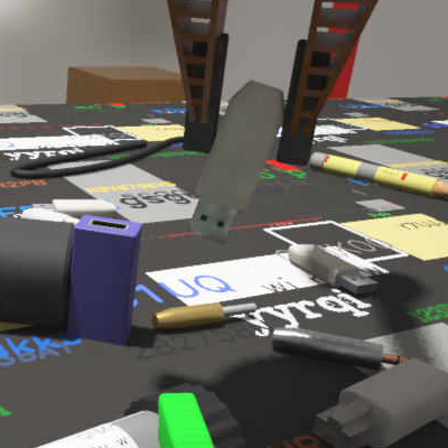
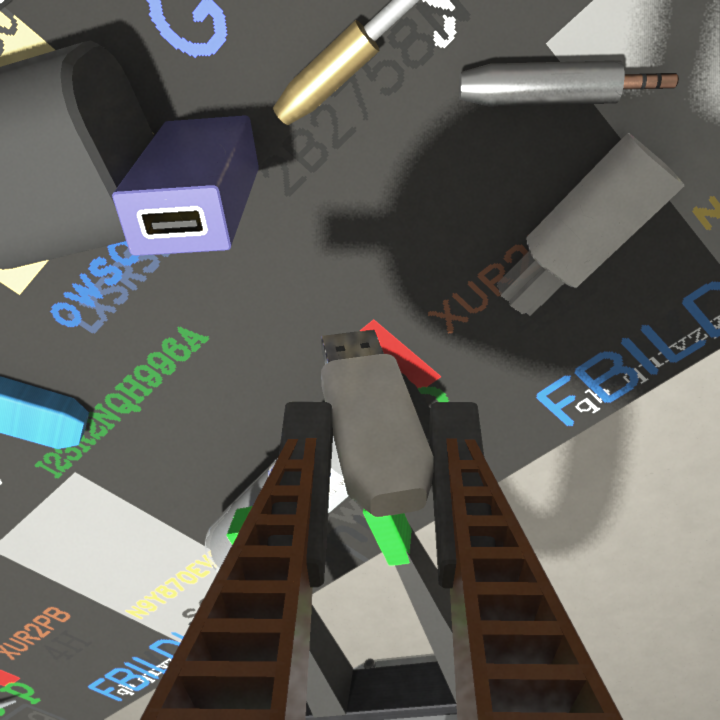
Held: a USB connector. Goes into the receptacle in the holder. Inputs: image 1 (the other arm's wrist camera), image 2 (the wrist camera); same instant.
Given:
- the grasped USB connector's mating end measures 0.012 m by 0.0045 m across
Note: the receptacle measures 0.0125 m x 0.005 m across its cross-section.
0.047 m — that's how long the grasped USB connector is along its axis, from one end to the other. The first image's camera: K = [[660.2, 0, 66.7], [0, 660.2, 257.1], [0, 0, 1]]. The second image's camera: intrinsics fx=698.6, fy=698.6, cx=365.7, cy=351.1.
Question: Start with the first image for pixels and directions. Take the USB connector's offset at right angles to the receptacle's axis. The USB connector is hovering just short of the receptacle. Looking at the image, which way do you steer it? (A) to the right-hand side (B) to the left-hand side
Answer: B
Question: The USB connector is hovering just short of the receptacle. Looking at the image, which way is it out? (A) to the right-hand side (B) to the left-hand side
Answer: A
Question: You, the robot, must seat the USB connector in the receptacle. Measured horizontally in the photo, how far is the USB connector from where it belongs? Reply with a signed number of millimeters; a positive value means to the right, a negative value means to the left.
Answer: +32.5 mm
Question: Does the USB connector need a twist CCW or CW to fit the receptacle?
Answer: It needs a 4° twist CCW.
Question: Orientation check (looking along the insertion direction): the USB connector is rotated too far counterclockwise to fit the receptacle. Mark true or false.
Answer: False
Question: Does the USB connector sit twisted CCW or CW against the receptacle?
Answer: It sits twisted 4° CW.
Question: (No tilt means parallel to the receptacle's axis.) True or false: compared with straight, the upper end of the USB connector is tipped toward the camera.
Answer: True
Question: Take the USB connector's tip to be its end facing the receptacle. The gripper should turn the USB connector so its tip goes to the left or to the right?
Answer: So the tip goes to the right.
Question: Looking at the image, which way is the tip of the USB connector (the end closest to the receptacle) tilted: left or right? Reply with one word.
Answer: left
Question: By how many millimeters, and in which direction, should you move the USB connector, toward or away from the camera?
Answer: 29.5 mm away from the camera
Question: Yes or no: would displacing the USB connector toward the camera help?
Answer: No
